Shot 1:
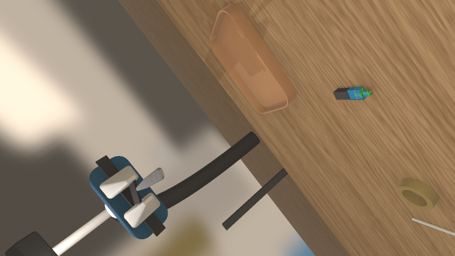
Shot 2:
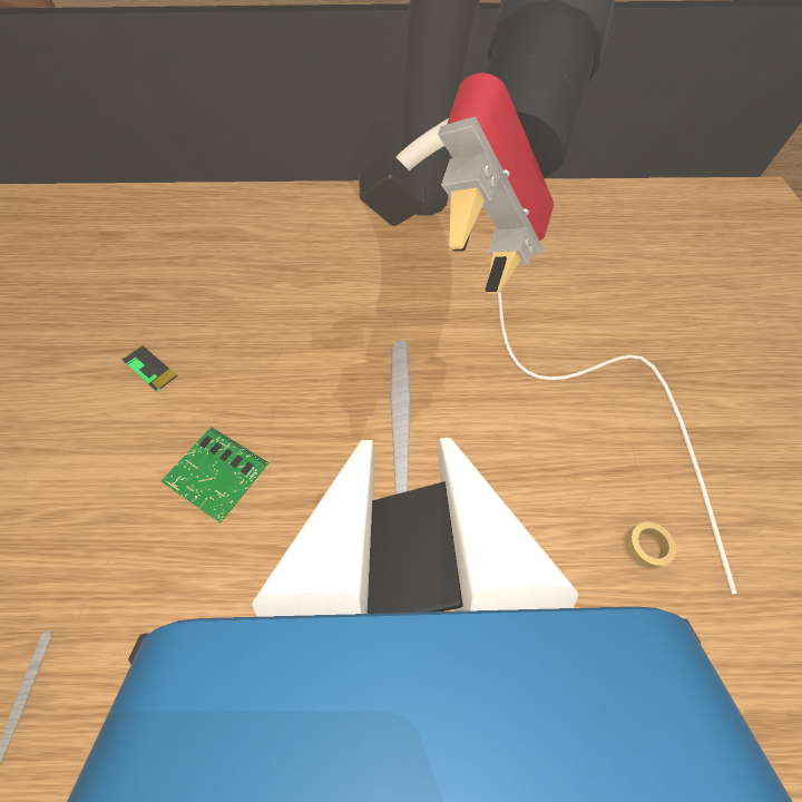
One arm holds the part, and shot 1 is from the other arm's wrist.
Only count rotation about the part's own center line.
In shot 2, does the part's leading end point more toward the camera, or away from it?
Away
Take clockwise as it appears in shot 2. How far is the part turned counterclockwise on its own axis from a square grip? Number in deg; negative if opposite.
20
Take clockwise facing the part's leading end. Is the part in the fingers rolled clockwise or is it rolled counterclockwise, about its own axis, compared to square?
Clockwise
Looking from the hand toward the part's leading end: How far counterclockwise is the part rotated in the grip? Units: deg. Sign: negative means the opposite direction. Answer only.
20
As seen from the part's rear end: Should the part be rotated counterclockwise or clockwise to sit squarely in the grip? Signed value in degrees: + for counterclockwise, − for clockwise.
-20
